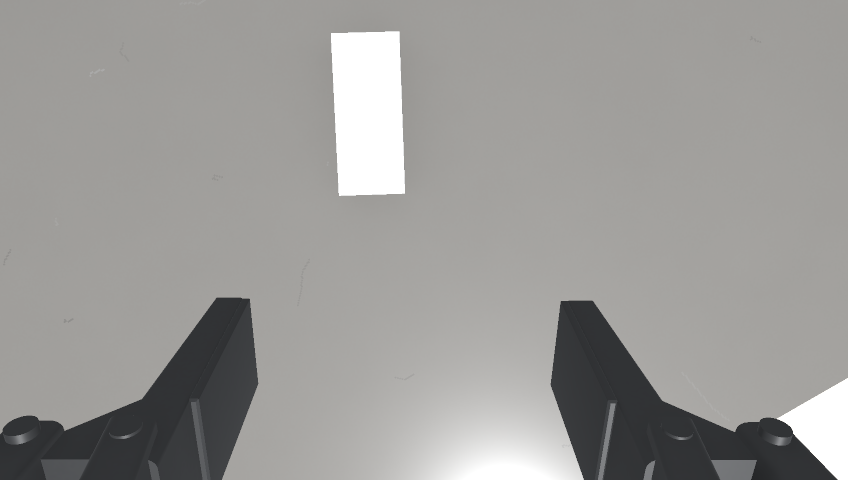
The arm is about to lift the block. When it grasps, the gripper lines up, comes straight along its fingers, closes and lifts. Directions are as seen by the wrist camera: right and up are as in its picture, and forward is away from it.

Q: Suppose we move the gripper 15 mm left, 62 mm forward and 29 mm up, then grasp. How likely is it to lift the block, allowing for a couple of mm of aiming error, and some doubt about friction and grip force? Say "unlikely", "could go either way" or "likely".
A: could go either way

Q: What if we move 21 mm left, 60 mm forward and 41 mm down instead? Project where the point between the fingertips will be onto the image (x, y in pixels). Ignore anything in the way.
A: (347, 437)

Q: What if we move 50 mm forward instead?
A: (410, 315)
